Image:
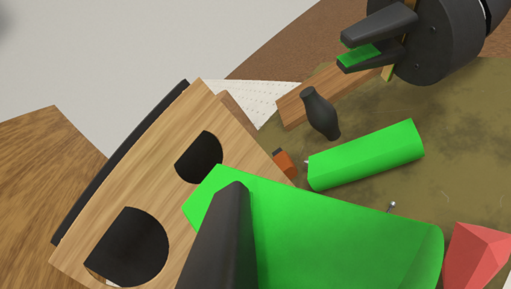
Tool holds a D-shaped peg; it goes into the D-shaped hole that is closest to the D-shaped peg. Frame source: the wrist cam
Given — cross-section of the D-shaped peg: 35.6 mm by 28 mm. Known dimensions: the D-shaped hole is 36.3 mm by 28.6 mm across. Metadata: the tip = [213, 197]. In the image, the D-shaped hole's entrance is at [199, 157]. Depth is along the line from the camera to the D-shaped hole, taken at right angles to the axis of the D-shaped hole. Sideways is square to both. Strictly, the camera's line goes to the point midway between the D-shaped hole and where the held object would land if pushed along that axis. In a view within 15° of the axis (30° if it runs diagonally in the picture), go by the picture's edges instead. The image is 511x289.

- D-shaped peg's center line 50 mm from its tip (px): [258, 230]
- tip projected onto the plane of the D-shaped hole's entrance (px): [191, 182]

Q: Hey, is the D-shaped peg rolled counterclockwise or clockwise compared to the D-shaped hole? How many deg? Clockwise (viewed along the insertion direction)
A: 0°
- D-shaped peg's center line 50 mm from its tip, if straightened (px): [272, 232]

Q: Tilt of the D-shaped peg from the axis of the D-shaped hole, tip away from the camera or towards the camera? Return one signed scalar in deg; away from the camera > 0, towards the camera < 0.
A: 7

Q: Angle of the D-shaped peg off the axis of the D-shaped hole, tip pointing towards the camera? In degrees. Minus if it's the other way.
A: -7
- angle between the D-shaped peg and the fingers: 39°
